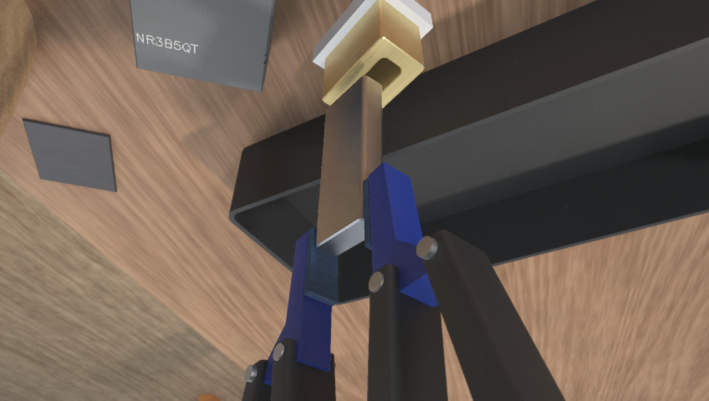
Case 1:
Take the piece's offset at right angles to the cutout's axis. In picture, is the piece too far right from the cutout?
No

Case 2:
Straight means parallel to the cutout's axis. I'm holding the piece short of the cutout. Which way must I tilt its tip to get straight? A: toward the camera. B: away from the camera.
B

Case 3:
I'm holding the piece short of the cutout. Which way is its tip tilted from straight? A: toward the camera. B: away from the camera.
A

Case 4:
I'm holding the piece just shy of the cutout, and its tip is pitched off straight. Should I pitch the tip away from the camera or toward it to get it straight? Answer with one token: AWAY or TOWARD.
AWAY
